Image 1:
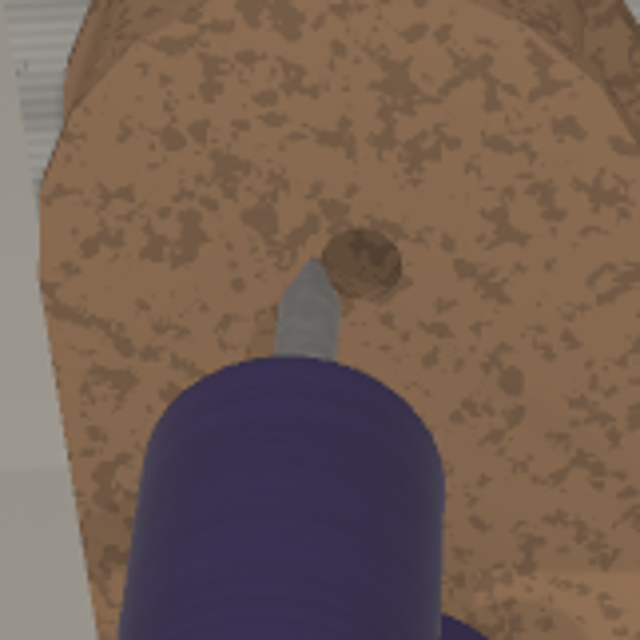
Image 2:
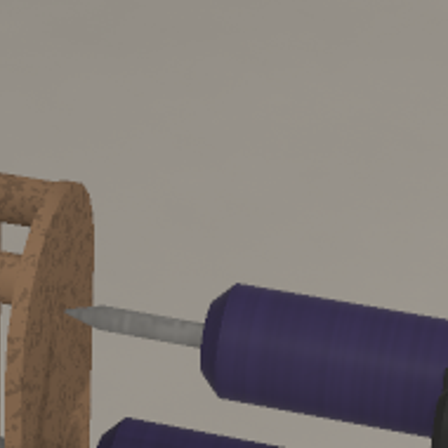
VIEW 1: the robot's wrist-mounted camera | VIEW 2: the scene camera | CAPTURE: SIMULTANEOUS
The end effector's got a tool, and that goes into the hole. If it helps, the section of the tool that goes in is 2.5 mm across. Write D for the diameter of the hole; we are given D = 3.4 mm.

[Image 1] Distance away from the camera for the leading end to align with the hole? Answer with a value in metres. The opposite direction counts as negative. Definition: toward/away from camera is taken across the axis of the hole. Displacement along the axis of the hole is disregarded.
+0.001
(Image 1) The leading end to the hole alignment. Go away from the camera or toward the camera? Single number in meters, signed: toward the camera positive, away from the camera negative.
-0.001
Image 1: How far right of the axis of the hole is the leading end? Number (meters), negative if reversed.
-0.002
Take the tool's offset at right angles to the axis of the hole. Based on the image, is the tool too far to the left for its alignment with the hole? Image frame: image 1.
Yes
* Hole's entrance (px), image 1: [361, 264]
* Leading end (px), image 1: [313, 260]
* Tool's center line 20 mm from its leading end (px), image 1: [288, 537]
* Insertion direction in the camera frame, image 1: [-0.02, -0.63, 0.78]
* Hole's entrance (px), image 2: [60, 307]
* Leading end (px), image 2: [65, 311]
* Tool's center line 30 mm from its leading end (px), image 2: [366, 365]
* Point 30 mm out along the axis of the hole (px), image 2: [358, 361]
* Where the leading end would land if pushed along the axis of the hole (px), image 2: [55, 309]
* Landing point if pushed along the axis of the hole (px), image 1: [315, 247]
